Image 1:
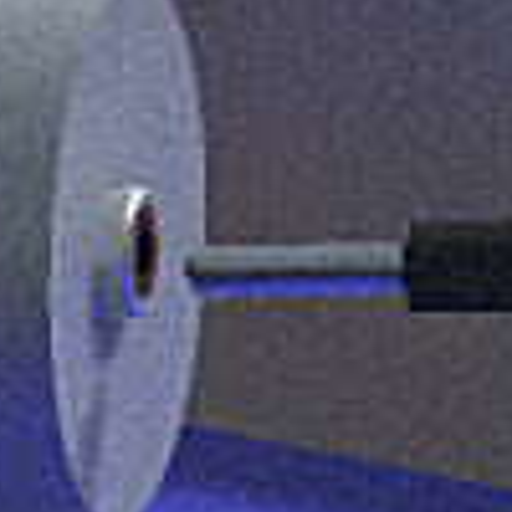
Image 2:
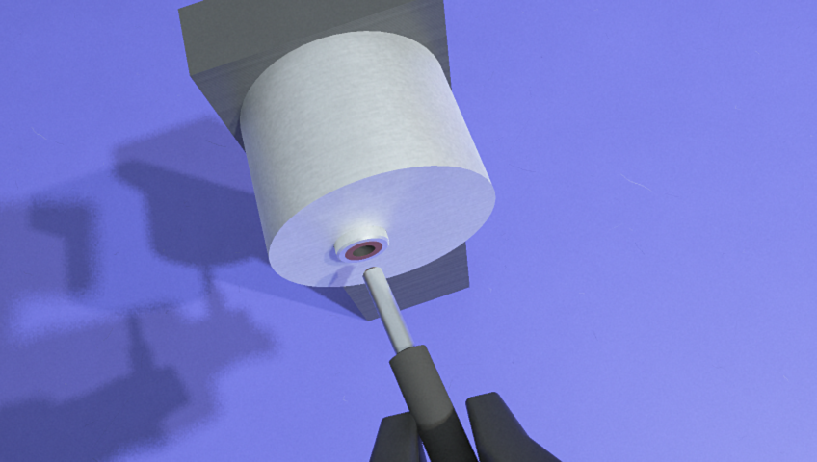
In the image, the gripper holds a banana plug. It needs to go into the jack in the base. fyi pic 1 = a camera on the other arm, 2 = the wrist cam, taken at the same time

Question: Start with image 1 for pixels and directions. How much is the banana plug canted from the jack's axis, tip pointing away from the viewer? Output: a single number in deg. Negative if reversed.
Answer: -6

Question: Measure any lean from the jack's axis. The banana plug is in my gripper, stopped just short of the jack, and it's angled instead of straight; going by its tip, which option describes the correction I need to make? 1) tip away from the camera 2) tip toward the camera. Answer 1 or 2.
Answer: 1

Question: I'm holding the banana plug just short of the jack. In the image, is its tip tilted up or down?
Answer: Down

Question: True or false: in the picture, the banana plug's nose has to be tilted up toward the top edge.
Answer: True

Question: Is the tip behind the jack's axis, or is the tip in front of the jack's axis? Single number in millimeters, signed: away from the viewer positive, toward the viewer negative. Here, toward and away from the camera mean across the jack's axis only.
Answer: 0.4
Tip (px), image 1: [188, 271]
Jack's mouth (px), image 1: [144, 253]
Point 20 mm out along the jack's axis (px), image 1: [385, 254]
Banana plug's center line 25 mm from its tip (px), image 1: [500, 265]
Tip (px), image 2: [370, 270]
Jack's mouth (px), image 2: [363, 250]
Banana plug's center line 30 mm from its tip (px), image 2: [435, 417]
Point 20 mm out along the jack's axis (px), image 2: [392, 348]
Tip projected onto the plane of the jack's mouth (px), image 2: [365, 253]
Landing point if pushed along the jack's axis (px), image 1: [144, 271]
